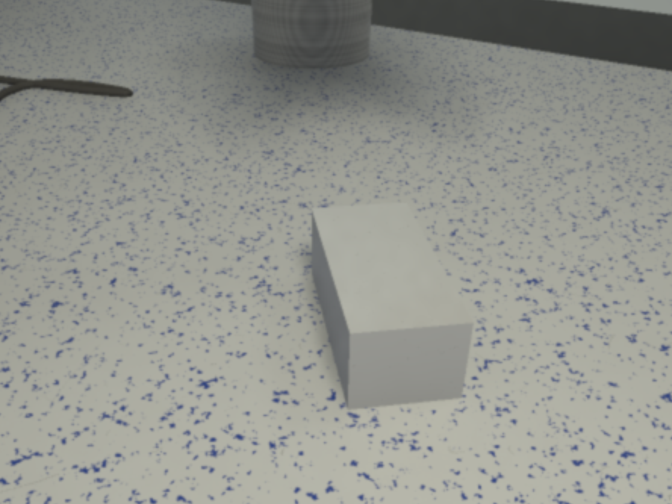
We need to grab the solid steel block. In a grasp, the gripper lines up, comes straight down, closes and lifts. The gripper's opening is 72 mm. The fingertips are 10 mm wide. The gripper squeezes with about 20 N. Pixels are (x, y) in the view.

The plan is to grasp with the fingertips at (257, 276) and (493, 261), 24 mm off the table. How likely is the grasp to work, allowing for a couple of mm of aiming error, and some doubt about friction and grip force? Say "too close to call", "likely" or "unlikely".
too close to call
